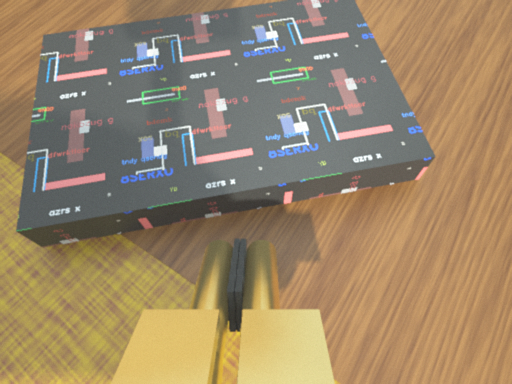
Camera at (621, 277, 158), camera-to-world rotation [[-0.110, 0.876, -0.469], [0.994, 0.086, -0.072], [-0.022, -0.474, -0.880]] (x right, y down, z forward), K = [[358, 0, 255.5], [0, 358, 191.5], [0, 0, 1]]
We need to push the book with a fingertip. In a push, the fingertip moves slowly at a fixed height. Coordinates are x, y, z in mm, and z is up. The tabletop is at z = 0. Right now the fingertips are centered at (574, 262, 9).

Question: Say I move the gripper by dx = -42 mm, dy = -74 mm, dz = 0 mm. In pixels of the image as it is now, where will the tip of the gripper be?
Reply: (105, 160)

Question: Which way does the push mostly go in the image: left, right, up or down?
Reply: left

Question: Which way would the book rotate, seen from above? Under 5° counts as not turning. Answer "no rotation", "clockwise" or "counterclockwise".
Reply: clockwise
